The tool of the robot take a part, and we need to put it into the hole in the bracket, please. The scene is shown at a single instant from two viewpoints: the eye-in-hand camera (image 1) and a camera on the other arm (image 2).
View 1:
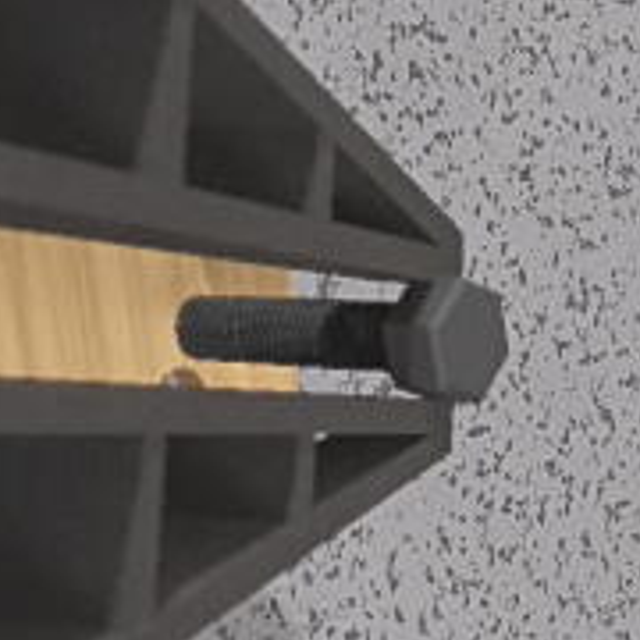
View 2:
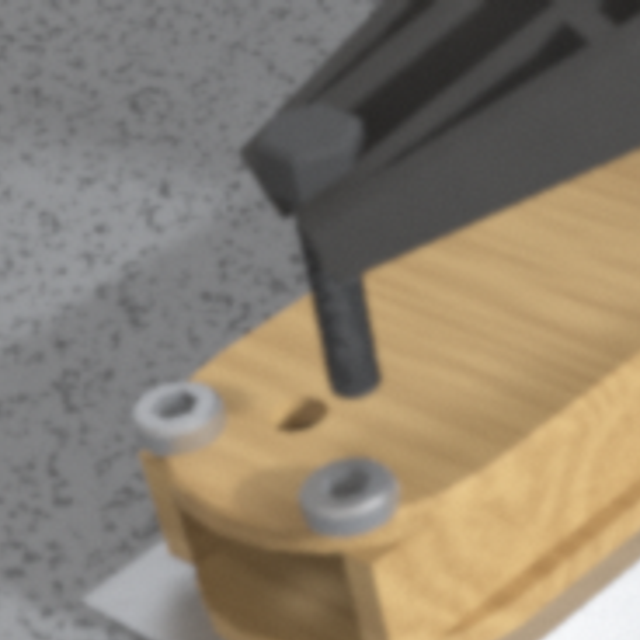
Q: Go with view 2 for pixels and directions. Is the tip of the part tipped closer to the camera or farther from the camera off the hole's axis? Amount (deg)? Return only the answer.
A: farther, 4 degrees

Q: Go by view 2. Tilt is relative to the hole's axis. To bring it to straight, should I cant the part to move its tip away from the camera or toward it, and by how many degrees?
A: Tip toward the camera, 4°

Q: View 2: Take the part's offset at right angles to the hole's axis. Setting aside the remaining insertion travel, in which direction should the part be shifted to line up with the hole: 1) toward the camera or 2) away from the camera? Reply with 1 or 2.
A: 2

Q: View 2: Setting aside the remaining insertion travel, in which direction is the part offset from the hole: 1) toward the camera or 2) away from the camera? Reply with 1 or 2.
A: 1
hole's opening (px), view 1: (179, 404)
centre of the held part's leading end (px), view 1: (196, 327)
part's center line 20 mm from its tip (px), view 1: (465, 340)
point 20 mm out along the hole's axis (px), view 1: (434, 452)
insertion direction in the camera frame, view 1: [-0.77, -0.12, 0.63]
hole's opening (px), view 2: (298, 414)
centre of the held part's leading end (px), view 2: (355, 384)
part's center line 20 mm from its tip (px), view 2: (308, 137)
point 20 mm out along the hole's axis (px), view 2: (239, 168)
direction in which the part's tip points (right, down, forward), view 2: [0.10, 0.66, 0.74]
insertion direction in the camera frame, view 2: [0.13, 0.71, 0.69]
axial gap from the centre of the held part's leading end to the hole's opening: 4 mm
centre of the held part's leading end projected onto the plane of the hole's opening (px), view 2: (365, 429)
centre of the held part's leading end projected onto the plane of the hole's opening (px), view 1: (150, 319)
